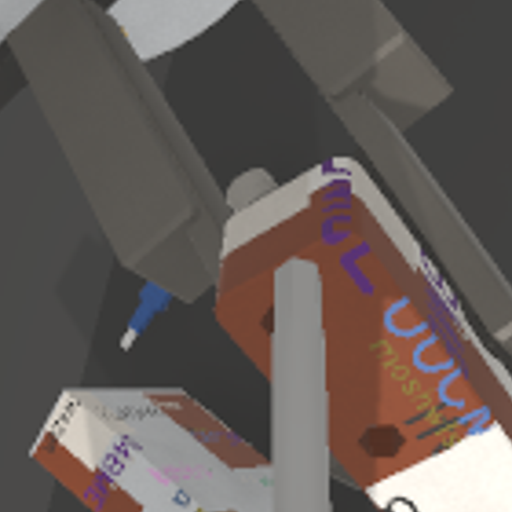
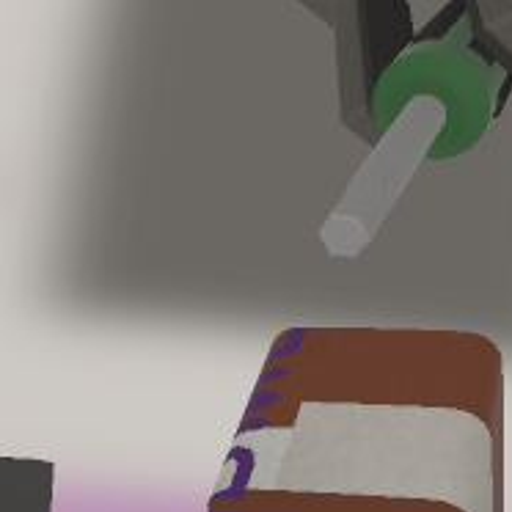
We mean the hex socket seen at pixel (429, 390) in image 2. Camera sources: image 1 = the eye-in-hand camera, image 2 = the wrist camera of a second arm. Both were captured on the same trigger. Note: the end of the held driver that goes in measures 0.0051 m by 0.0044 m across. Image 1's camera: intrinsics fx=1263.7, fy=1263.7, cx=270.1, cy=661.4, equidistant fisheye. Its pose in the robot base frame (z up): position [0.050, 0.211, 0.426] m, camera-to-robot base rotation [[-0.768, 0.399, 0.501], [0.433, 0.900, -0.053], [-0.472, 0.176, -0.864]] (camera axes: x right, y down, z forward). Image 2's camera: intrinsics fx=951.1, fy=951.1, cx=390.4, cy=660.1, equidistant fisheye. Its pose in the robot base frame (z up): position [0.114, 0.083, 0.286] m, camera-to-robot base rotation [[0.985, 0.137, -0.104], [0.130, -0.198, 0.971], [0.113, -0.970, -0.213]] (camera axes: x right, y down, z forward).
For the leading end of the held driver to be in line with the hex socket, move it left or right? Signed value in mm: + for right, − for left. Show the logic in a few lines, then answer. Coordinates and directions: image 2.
Leading end at (343, 237), hex socket at (429, 390)
Gap along the axis ≈ 10.0 mm
Pushed straight in, it lands at (318, 299)
Its miss has a component of 133.3 px left
Scale that way ≈ 11.56 px/mm
Offset = 133.3 / 11.56 = 11.5 mm
So: 11.5
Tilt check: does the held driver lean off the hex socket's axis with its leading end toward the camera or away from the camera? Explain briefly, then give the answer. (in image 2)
Leading end at (343, 237)
50 mm back along its center line: (443, 88)
If it were straight, that would be at (423, 50)
The difference has a component of 30.7 px away from the camera
At about 6.52 px/mm, that's 30.7 / 6.52 = 4.7 mm
Its back end leans asin(4.7 / 50) = 5° that way, so its leading end points toward the camera
So: Toward
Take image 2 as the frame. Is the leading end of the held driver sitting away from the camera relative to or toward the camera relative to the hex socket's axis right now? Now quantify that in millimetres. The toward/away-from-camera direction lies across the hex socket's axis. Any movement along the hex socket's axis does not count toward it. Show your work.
Image 2: leading end at (343, 237), hex socket at (429, 390)
Image 1: leading end at (297, 274), hex socket at (285, 324)
Let g be the gap along the axis, d the offset away from image 2's camera, and s the offset to the right in image 2
s ≈ -11.5 mm
In image 2 it looks 12.4 mm out along the axis: 0.67 g - 0.74 d - 0.07 s = 12.4
In image 1 it looks -5.4 mm out along the axis: 0.56 g + 0.47 d + 0.69 s = -5.4
Solving: g = 10.0 mm, d = -6.6 mm
So: Toward, 6.6 mm
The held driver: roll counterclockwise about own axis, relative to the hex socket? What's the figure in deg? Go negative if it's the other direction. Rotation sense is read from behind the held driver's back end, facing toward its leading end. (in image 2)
-22
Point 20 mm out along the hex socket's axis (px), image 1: (280, 428)
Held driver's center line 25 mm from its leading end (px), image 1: (300, 443)
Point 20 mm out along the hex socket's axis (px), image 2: (457, 268)
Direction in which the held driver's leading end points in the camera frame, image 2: [-0.23, 0.76, -0.61]
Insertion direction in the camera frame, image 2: [-0.17, 0.83, -0.53]
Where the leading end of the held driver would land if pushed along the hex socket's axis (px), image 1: (299, 228)
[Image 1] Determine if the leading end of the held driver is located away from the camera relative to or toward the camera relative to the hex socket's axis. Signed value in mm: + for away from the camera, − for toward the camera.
-13.2
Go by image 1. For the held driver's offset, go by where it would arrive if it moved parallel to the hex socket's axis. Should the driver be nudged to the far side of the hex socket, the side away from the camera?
Yes
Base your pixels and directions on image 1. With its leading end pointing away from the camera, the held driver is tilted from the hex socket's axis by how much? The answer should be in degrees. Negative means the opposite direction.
-7
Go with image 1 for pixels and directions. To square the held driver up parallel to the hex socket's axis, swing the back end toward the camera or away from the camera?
Toward
